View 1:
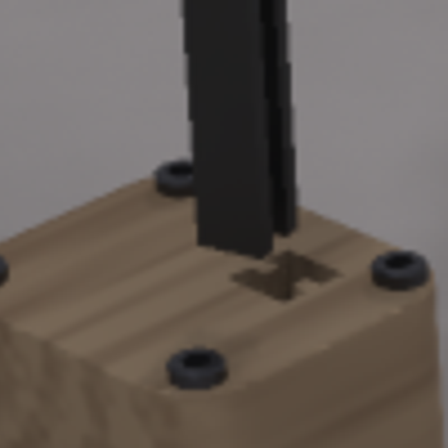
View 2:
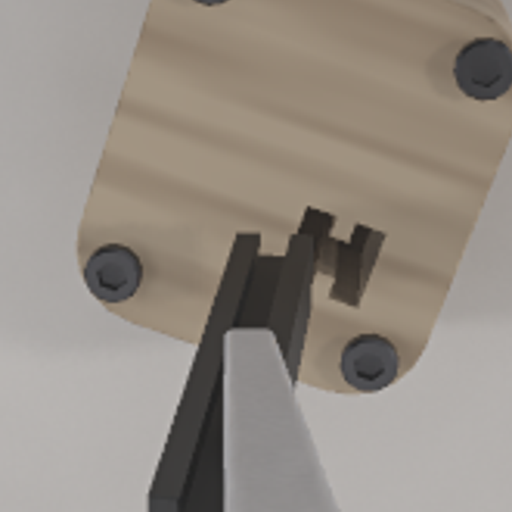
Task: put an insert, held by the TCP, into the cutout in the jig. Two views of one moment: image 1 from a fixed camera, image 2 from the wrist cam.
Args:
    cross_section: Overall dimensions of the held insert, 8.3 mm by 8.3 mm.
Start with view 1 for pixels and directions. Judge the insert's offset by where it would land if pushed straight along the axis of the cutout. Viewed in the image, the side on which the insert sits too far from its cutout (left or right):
Left
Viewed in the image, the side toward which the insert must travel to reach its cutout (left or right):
Right
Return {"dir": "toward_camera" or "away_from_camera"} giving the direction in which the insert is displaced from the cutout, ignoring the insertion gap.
{"dir": "toward_camera"}
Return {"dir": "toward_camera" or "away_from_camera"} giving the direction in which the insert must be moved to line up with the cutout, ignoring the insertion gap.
{"dir": "away_from_camera"}
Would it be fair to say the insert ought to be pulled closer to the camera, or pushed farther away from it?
pushed
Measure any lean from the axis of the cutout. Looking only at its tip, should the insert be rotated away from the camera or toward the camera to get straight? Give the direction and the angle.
Toward the camera, 2°
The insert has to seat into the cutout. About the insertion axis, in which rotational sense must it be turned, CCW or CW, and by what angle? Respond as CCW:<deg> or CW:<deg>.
CW:18
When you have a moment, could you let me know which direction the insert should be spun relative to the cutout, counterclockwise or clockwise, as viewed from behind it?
Clockwise
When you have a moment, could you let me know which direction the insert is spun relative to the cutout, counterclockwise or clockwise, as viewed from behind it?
Counterclockwise
